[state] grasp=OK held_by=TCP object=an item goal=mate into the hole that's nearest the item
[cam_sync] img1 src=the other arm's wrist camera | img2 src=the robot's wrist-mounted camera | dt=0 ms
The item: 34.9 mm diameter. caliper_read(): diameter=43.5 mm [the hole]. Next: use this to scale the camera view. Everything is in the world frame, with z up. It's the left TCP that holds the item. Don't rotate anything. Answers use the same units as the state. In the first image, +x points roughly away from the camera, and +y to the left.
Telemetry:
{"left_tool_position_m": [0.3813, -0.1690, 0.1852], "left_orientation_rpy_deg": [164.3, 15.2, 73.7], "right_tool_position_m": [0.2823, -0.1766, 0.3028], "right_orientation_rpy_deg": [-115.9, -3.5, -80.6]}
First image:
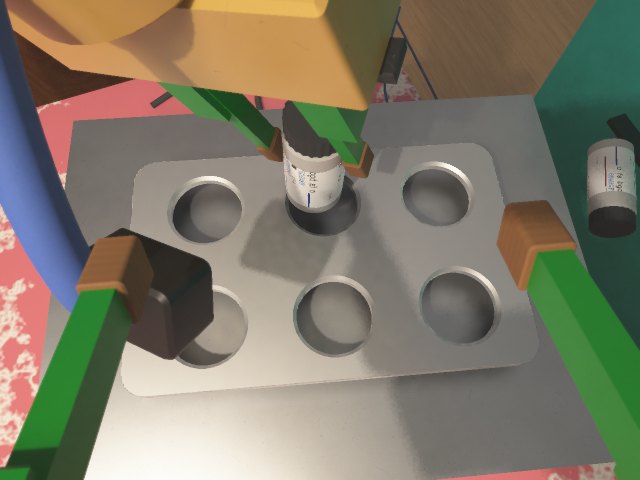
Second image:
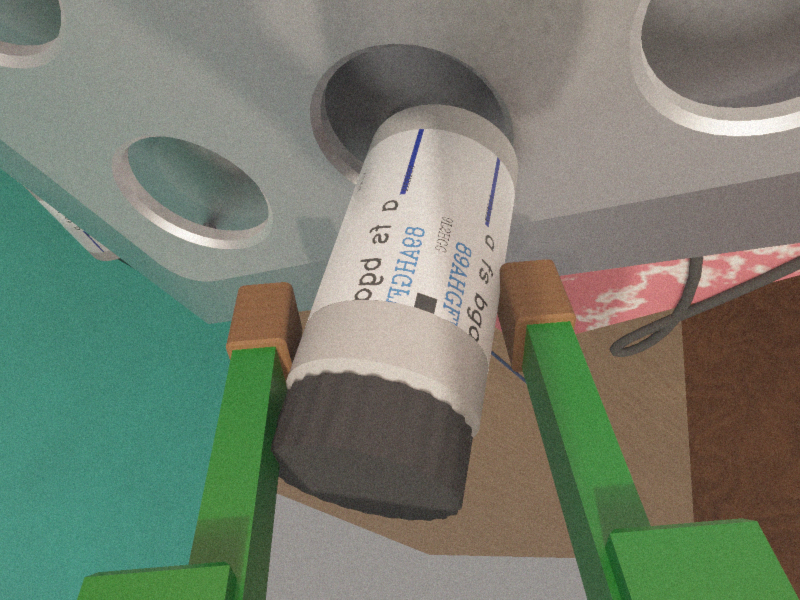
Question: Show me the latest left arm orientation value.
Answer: [164.3, 15.2, 73.7]
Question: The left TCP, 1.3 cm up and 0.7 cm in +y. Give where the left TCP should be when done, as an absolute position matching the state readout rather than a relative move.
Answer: [0.3813, -0.1620, 0.1982]
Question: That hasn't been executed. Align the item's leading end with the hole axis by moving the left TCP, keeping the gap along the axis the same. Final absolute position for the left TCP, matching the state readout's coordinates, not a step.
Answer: [0.3739, -0.1755, 0.1852]
